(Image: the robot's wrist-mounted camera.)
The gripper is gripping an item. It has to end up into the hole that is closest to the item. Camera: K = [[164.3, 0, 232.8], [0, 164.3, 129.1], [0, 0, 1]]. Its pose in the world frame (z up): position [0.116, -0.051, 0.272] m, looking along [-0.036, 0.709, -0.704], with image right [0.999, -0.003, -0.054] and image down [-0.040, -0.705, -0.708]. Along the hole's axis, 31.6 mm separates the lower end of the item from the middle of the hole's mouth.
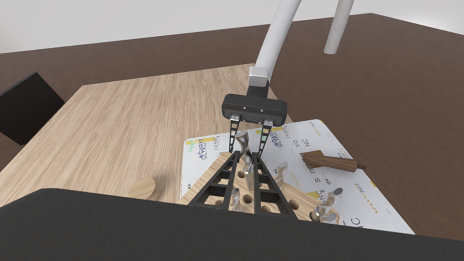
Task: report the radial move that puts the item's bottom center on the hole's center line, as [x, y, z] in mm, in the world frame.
[-4.3, 1.0, 0.0]

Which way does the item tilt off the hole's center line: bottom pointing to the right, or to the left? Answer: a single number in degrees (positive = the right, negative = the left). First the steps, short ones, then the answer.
Bottom at (252, 187)
50 mm back along its center line: (246, 160)
If it were straight, that would be at (253, 160)
The difference has a component of 7.2 px to the left
At about 1.17 px/mm, that's 7.2 / 1.17 = 6.2 mm
Its top leans asin(6.2 / 50) = 7° that way, so its bottom points to the right
So: 7

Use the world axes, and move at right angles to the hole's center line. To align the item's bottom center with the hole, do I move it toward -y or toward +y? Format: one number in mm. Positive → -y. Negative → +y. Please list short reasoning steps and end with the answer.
Move to the right ≈ -4.3 mm, along [0.99, -0.11, 0.00]
Move further from the camera ≈ 0.5 mm, along [0.11, 0.99, 0.00]
y: -4.3 × -0.11 + 0.5 × 0.99 = 1.0 mm
So: -1.0

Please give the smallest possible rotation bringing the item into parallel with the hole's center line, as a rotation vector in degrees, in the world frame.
[0, 7, 0]

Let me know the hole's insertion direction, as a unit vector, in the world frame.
[0.00, 0.00, -1.00]

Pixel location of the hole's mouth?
(247, 198)

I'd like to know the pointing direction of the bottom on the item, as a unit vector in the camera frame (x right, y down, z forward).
[0.18, 0.70, 0.69]

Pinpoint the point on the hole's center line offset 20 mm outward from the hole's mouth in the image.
(248, 191)

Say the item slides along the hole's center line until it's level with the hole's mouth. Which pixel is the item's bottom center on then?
(251, 199)
